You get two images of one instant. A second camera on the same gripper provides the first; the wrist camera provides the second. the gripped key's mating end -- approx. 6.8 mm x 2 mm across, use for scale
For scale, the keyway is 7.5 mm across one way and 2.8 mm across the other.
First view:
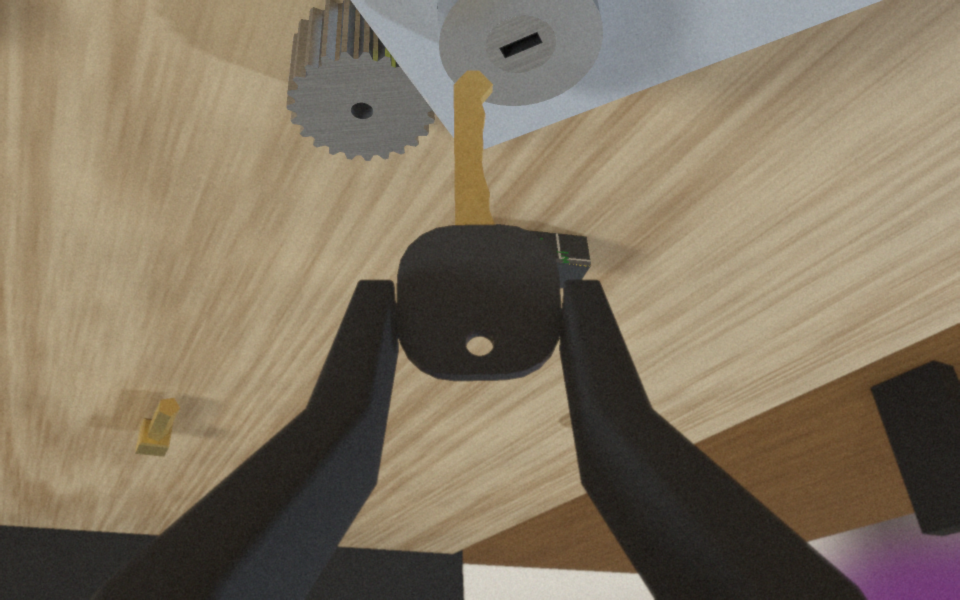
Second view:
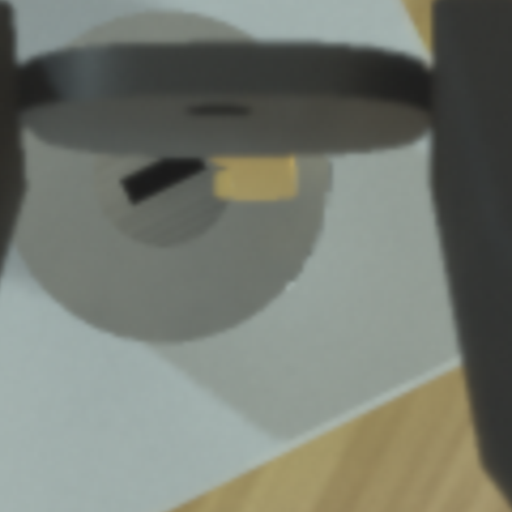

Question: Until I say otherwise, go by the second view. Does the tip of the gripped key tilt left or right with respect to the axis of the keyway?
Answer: Left

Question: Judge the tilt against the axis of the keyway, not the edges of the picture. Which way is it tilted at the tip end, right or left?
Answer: left

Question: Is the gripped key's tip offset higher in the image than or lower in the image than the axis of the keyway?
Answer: Lower

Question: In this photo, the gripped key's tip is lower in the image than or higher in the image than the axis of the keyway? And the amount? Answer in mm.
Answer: Lower, 1.2 mm

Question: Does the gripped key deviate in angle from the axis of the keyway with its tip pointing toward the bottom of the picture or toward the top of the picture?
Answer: Down

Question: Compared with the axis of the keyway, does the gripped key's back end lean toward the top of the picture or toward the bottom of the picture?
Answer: Up

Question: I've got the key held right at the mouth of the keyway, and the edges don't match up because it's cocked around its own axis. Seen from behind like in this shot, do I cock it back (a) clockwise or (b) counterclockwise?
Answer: b
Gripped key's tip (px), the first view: (473, 74)
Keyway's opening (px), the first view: (520, 45)
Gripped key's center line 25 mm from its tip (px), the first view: (476, 198)
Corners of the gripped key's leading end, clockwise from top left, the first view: (467, 70), (478, 70), (478, 78), (467, 78)
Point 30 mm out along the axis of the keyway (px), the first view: (536, 172)
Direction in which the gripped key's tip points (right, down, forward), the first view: [-0.02, -0.91, 0.40]
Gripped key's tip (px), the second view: (257, 188)
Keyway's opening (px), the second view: (163, 174)
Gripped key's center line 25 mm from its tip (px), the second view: (242, 146)
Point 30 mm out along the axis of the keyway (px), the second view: (111, 171)
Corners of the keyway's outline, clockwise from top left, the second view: (119, 179), (193, 142), (207, 169), (132, 207)
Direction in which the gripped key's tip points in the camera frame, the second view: [0.06, 0.25, 0.97]
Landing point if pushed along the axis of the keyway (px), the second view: (264, 188)
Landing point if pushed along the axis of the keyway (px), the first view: (470, 41)

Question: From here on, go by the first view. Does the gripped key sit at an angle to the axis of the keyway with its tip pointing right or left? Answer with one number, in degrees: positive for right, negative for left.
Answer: 2.5
